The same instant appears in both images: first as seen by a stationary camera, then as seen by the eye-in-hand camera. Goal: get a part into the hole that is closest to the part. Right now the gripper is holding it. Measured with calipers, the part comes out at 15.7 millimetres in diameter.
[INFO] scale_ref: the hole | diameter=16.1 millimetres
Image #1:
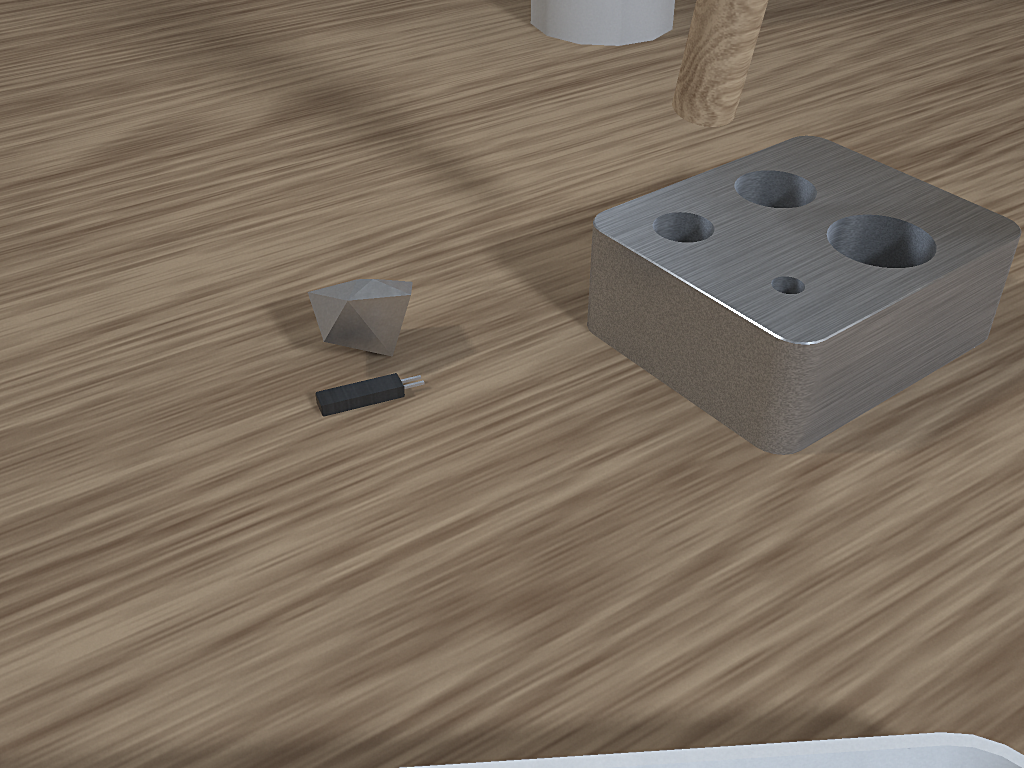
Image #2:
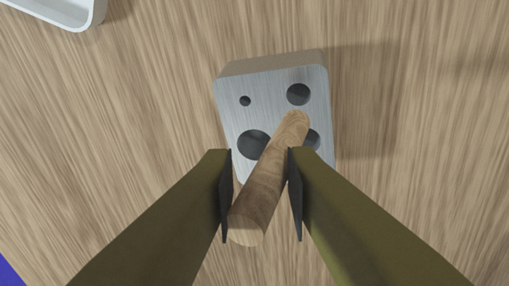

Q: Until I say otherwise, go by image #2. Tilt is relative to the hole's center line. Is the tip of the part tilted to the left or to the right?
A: The tip is tilted to the right.

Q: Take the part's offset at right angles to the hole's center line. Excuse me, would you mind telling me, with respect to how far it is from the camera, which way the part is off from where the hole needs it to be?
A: Too far from the camera

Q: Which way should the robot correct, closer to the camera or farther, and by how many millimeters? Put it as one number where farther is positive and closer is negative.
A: -2.1 mm

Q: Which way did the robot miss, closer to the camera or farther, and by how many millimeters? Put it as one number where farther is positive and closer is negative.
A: +2.1 mm
